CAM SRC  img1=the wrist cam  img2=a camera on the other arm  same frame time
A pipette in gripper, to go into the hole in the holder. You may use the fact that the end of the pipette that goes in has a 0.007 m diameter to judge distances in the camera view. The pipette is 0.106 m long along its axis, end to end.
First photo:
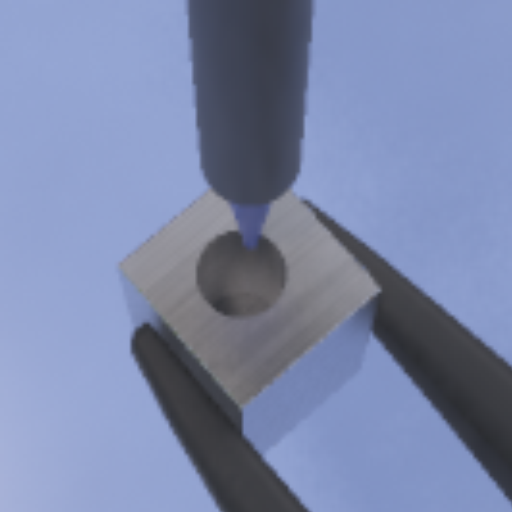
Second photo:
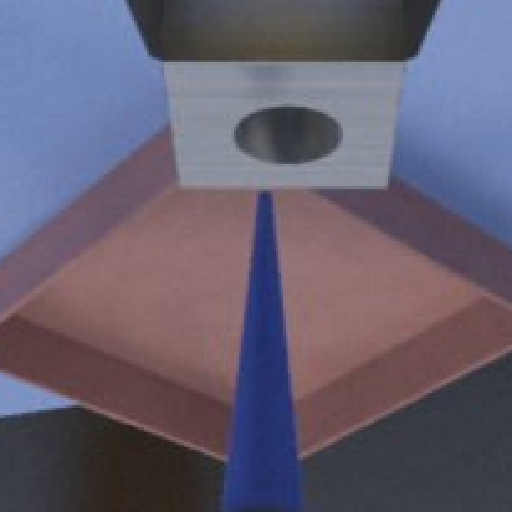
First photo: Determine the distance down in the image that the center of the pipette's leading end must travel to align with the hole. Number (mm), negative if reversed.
+2
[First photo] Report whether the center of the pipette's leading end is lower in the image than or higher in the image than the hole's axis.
higher
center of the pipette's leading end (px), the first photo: [250, 243]
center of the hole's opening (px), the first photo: [241, 273]
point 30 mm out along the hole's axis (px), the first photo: [239, 200]
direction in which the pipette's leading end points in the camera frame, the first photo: [0.00, 0.34, 0.94]
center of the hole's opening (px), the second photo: [287, 136]
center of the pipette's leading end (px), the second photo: [265, 194]
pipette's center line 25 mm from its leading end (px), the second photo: [263, 450]
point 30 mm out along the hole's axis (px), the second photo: [288, 434]
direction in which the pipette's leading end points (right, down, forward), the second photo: [0.00, -0.86, 0.50]
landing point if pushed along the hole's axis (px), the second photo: [265, 140]
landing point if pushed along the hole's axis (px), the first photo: [250, 256]
